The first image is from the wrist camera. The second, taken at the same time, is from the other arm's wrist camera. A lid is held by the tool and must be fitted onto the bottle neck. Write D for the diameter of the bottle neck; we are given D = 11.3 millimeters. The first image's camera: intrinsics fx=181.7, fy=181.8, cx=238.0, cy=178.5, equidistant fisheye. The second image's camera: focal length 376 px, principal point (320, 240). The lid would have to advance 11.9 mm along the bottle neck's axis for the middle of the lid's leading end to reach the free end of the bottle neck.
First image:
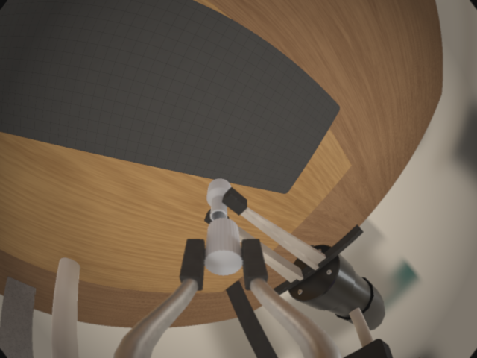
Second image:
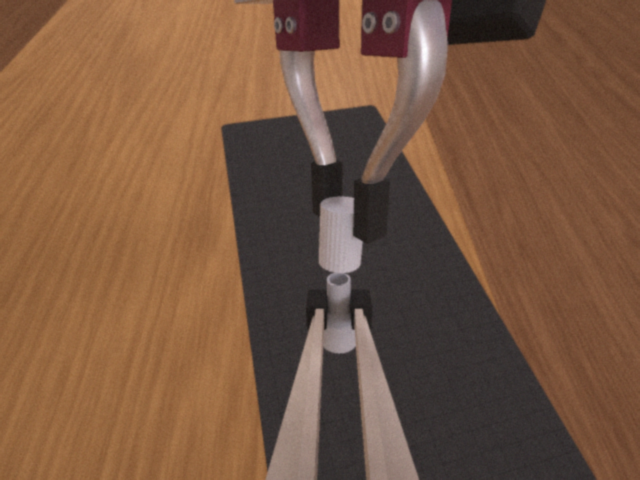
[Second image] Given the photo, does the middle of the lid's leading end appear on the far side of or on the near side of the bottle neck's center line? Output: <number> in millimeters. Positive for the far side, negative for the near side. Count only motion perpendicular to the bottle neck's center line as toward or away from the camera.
-3.3
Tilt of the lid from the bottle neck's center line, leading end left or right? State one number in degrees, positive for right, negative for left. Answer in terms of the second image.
-3
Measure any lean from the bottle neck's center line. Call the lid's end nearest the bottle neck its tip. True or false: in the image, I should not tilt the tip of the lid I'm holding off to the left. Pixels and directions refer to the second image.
True
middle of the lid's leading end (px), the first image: (223, 230)
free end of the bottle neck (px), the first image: (218, 216)
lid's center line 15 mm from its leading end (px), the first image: (223, 246)
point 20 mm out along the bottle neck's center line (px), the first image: (218, 237)
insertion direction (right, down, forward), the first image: [-0.07, -0.42, 0.91]
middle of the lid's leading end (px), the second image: (339, 261)
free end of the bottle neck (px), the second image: (338, 279)
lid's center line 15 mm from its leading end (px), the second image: (341, 232)
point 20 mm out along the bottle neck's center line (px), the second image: (338, 242)
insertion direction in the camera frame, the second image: [0.03, 0.87, 0.50]
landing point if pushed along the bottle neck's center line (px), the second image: (339, 283)
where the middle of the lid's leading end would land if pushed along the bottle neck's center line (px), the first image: (222, 218)
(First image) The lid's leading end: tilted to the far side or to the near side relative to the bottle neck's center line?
far side
